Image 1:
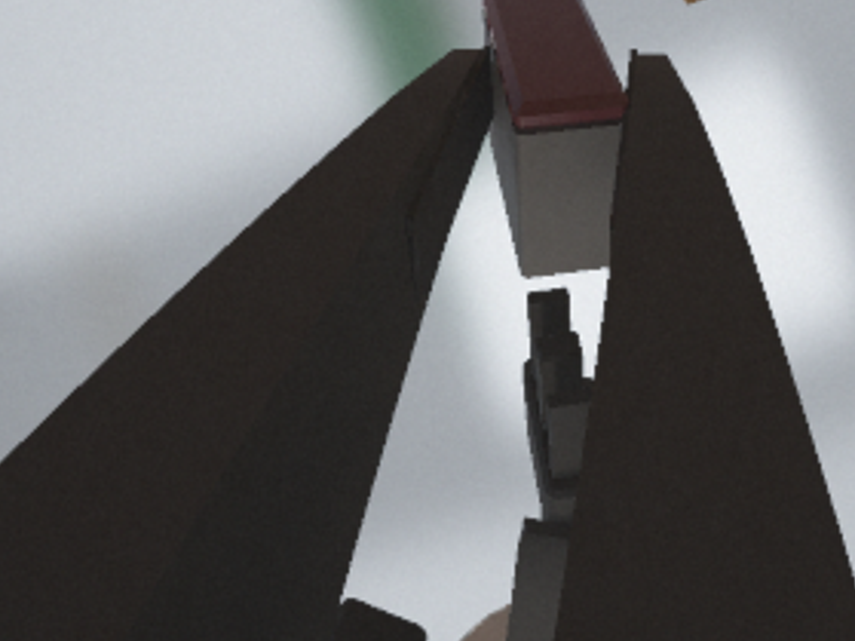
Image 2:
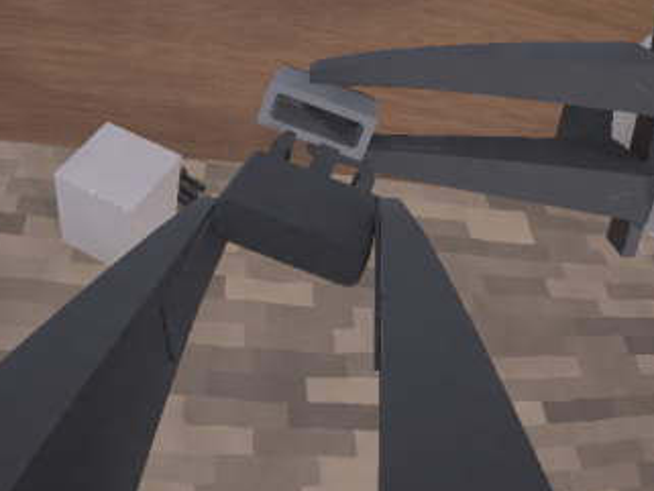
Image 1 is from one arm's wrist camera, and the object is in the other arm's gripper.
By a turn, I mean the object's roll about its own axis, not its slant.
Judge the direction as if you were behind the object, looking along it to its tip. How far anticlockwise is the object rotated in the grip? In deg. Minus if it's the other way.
-20
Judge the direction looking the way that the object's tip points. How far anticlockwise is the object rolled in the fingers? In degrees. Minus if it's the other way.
-20
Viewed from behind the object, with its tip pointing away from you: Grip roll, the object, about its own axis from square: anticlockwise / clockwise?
Clockwise
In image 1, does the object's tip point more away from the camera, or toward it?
Toward
